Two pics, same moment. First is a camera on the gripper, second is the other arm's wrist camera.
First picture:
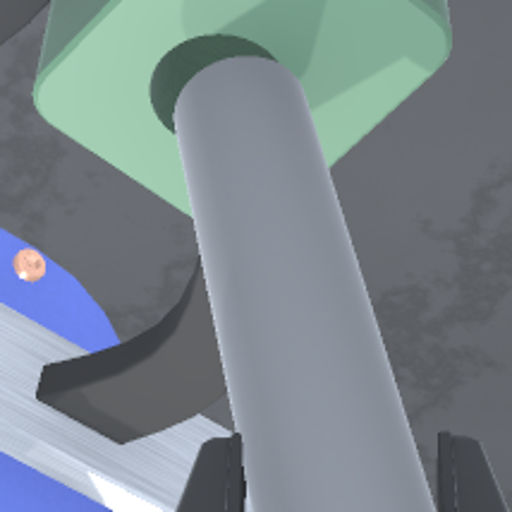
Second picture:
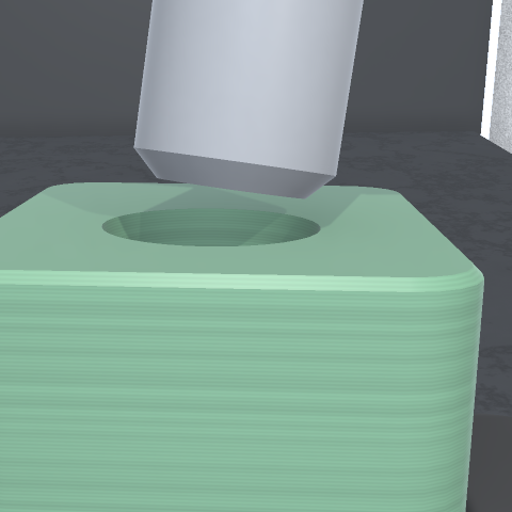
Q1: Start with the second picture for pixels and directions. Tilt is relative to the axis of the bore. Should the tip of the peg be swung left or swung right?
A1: It should be swung right.
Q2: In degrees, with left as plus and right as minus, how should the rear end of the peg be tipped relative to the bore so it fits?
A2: +7°
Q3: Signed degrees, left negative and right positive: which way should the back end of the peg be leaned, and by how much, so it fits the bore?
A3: -7°
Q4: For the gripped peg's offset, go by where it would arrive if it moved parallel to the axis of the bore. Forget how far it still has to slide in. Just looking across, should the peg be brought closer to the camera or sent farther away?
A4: closer
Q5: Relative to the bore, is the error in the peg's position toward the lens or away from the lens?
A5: Away from the lens
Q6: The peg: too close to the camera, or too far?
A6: Too far
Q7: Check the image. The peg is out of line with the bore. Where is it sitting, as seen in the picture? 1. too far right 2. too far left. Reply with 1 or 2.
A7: 1
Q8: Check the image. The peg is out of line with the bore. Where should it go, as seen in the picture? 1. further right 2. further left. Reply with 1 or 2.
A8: 2
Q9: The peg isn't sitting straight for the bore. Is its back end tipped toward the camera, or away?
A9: Away
